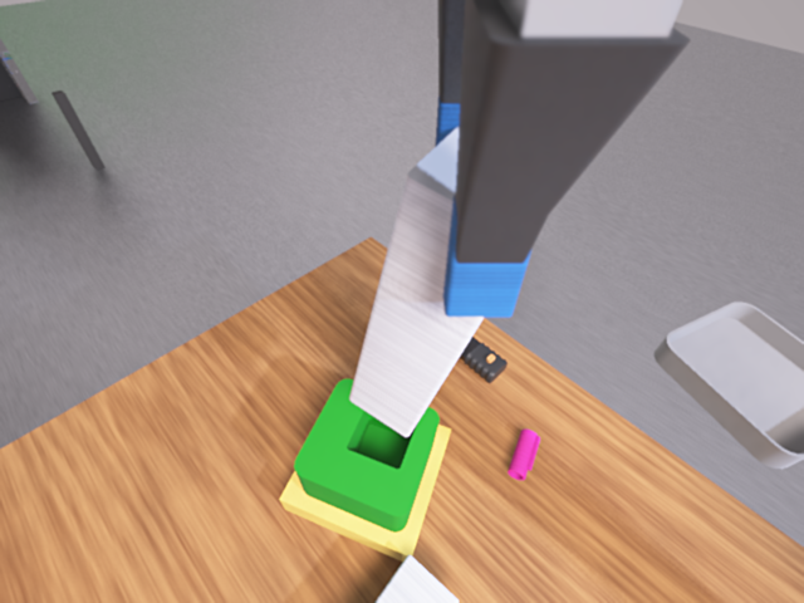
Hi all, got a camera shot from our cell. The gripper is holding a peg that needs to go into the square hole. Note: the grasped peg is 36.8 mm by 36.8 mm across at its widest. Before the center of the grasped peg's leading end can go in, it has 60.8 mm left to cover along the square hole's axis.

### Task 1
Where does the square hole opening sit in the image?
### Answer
(383, 433)

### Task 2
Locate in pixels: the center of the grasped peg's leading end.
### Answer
(394, 391)

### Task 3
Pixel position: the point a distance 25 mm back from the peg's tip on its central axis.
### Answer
(404, 370)

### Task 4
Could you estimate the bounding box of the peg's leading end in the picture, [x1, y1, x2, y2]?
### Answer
[347, 350, 438, 438]

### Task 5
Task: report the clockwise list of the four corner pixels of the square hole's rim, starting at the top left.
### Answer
(368, 400), (418, 418), (399, 470), (345, 448)

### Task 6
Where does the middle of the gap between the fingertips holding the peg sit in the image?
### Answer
(465, 239)

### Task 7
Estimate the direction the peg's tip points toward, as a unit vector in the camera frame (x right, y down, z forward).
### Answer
[-0.21, 0.60, 0.77]

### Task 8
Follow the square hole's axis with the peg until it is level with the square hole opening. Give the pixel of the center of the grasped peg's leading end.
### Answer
(392, 438)

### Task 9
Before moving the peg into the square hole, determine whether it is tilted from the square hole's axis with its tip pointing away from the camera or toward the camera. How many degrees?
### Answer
4 degrees away

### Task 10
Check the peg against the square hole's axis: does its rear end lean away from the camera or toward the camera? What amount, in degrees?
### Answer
4 degrees toward

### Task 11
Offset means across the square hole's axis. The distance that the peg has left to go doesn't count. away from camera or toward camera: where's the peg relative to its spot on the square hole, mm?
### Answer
toward camera, 3.0 mm

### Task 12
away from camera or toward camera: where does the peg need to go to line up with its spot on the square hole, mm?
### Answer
away from camera, 3.0 mm

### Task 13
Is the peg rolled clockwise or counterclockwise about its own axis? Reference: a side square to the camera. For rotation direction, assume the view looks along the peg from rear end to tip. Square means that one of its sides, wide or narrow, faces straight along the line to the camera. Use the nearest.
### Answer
clockwise

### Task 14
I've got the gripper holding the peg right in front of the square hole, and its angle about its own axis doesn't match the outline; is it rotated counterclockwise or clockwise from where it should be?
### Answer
It's rotated 9° clockwise from where it should be.

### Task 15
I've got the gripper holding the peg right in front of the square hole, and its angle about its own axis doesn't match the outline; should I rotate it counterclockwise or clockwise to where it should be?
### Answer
Rotate it 9° counterclockwise.

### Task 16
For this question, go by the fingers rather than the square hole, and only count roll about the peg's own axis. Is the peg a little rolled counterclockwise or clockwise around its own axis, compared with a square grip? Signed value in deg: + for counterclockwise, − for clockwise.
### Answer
-29

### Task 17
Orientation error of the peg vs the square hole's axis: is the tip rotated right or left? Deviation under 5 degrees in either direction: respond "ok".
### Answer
left

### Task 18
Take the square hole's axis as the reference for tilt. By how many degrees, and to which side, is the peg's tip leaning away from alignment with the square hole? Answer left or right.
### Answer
9 degrees, left

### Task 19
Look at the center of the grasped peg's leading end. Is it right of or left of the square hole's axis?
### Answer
right

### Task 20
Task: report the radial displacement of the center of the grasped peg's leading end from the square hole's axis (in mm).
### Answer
6.6
